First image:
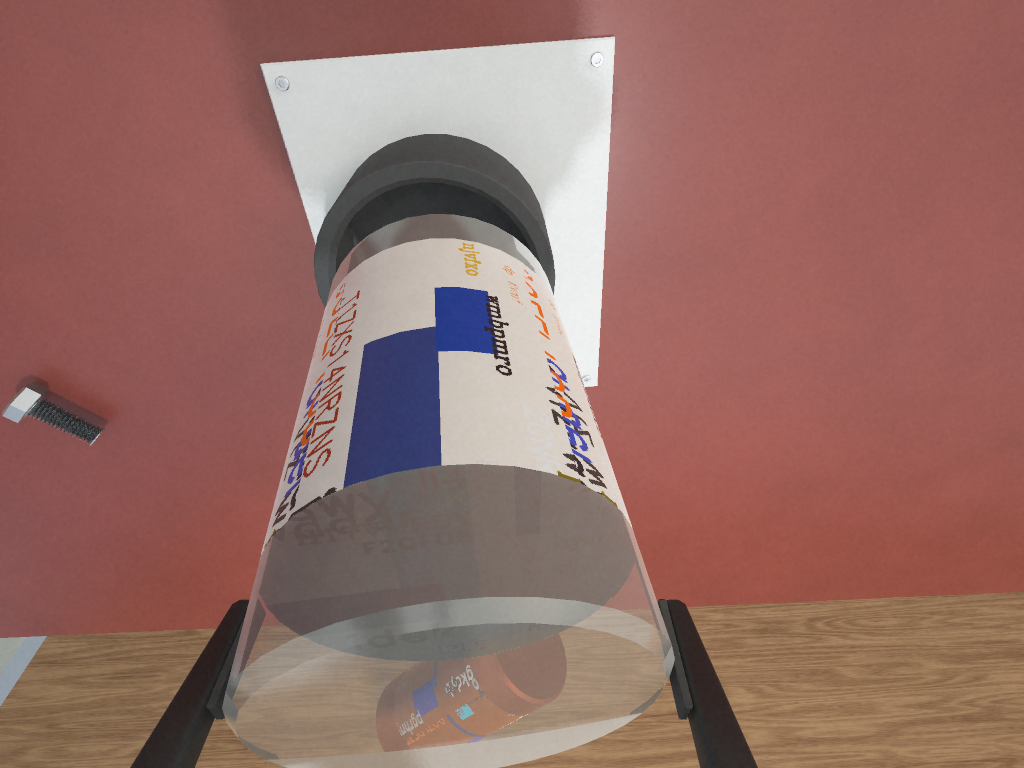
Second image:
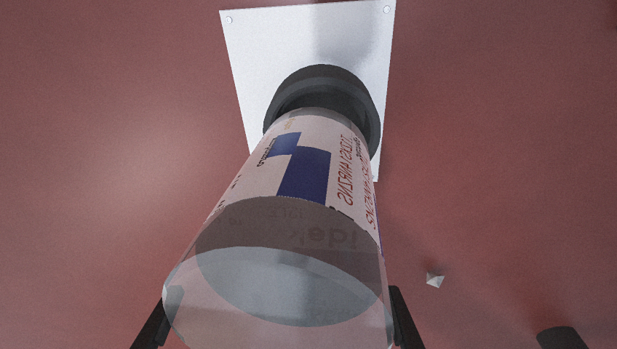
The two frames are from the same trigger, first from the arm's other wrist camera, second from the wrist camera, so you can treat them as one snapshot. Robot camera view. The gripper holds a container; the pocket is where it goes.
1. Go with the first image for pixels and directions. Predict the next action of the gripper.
Tilt the container's rear end 5° to the left and 2° nearer to the camera, pivoting on its leading end. Shift the container 3.5 mm to the left and 3.0 mm further from the camera. Then push it straight in.

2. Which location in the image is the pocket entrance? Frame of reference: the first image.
(436, 285)

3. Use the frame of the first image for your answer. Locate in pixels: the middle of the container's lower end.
(444, 316)

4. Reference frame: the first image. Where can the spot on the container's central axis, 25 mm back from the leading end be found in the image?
(446, 371)

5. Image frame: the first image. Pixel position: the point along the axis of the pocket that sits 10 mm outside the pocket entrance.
(434, 300)

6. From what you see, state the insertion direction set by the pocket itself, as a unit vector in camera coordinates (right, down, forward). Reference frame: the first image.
[-0.04, -0.62, 0.79]

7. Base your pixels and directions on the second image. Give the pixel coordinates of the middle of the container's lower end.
(314, 158)

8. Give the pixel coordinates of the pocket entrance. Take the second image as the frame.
(321, 137)

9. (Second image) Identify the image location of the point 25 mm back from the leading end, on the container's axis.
(309, 180)

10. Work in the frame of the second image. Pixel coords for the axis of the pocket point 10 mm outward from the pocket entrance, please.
(321, 144)

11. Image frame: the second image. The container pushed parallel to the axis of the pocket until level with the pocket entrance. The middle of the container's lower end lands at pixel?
(315, 140)

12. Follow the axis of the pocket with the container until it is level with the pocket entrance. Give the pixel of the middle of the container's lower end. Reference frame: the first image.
(448, 279)

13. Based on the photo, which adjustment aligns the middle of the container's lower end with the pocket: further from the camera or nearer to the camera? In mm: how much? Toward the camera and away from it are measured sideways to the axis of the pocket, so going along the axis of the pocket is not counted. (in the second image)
2.2 mm nearer

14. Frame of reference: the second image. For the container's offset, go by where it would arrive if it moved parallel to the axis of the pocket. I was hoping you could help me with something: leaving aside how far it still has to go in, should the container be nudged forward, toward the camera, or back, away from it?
forward
